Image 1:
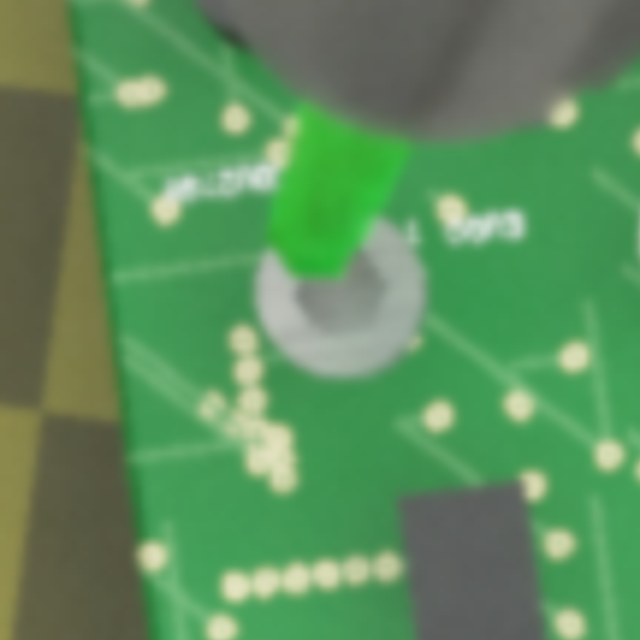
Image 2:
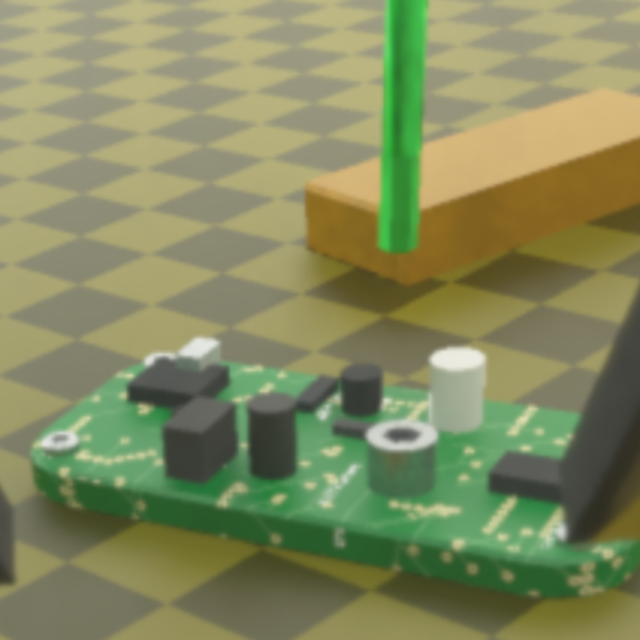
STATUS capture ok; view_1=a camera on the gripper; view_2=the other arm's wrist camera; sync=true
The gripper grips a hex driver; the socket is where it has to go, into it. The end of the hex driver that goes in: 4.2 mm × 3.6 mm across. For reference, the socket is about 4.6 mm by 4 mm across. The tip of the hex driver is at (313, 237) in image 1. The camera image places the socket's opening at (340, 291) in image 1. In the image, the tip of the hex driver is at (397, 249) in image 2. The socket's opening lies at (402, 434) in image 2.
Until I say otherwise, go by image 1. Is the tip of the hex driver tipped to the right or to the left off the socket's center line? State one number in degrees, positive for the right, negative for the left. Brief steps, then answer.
Tip at (313, 237)
50 mm back along its center line: (378, 69)
If it were straight, that would be at (229, 114)
The difference has a component of 148.4 px to the right
At about 30.59 px/mm, that's 148.4 / 30.59 = 4.9 mm
Its back end leans asin(4.9 / 50) = 6° that way, so its tip points to the left
Answer: -6

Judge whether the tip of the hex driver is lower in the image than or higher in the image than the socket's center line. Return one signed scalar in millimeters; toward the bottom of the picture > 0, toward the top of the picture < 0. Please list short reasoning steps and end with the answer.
Tip at (313, 237), socket at (340, 291)
Gap along the axis ≈ 21.5 mm
Pushed straight in, it lands at (338, 273)
Its miss has a component of 17.2 px toward the top of the picture
Scale that way ≈ 21.08 px/mm
Offset = 17.2 / 21.08 = 0.8 mm
Answer: -0.8

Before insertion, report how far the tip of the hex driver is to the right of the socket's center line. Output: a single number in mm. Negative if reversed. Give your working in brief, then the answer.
Tip at (313, 237), socket at (340, 291)
Gap along the axis ≈ 21.5 mm
Pushed straight in, it lands at (338, 273)
Its miss has a component of 1.9 px to the left
Scale that way ≈ 21.15 px/mm
Offset = 1.9 / 21.15 = 0.1 mm
Answer: -0.1

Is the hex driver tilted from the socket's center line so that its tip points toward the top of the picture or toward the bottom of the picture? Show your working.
Tip at (313, 237)
50 mm back along its center line: (378, 69)
If it were straight, that would be at (229, 114)
The difference has a component of 43.8 px toward the top of the picture
At about 30.46 px/mm, that's 43.8 / 30.46 = 1.4 mm
Its back end leans asin(1.4 / 50) = 2° that way, so its tip points toward the bottom of the picture
Answer: down
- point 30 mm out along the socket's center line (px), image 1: (304, 240)
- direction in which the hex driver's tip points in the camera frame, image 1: [0.02, 0.07, 1.00]
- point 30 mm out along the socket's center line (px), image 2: (406, 170)
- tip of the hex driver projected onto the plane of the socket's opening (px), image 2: (395, 433)
